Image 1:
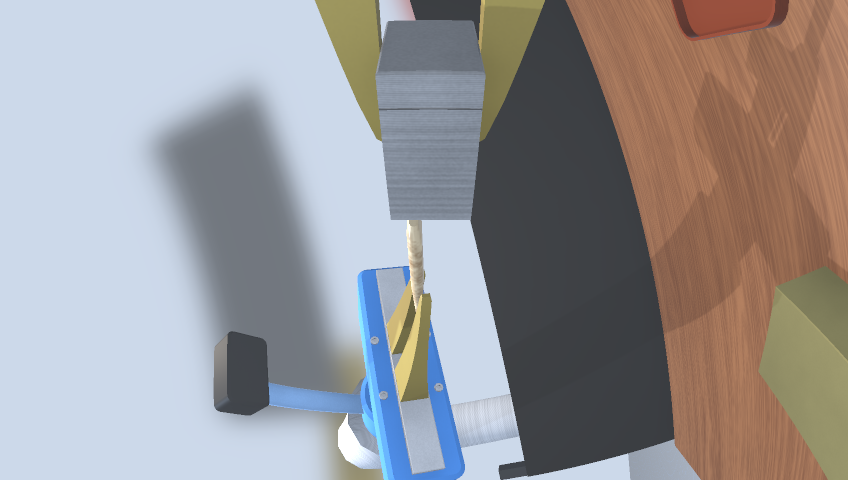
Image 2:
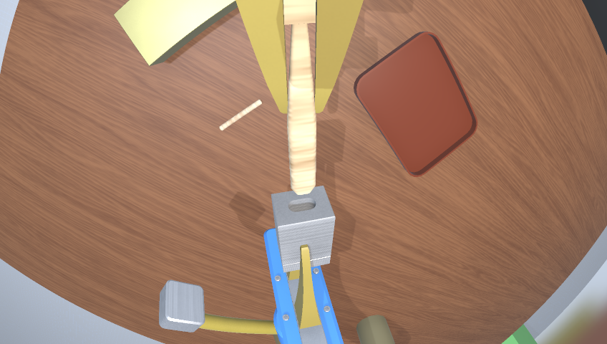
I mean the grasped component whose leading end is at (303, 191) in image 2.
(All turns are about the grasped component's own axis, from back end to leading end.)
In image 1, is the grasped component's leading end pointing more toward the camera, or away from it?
toward
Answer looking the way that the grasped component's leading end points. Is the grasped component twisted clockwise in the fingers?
no
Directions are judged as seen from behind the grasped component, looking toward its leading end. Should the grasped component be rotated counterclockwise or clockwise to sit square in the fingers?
clockwise
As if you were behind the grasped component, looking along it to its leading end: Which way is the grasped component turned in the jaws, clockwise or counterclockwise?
counterclockwise
